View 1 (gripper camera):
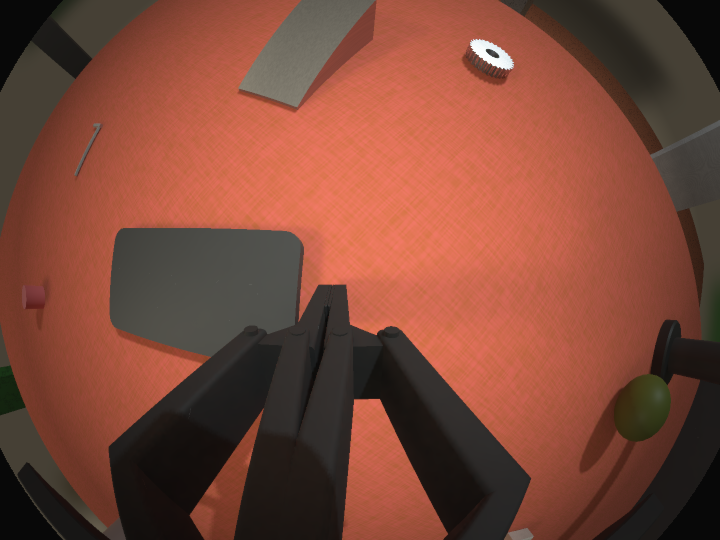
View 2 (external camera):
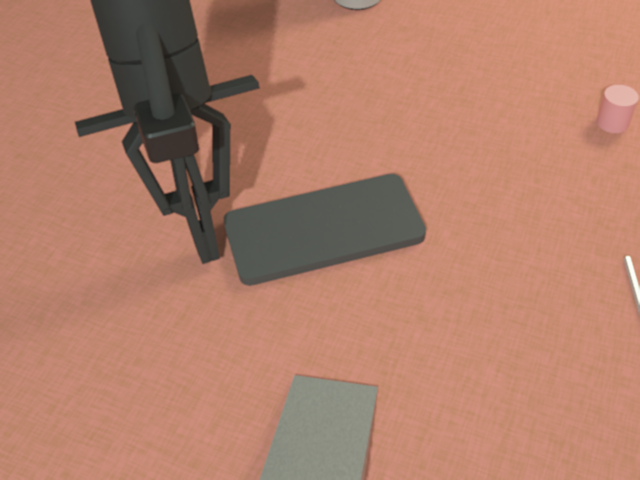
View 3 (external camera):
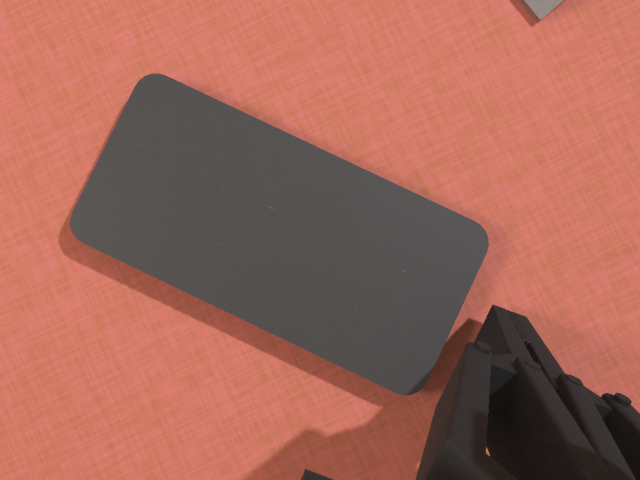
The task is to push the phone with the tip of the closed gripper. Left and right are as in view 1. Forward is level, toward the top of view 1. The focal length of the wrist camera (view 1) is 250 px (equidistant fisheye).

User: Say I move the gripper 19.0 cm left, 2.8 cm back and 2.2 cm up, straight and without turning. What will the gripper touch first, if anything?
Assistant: The phone

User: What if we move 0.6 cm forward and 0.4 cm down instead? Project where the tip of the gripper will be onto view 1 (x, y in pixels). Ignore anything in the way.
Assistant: (333, 291)
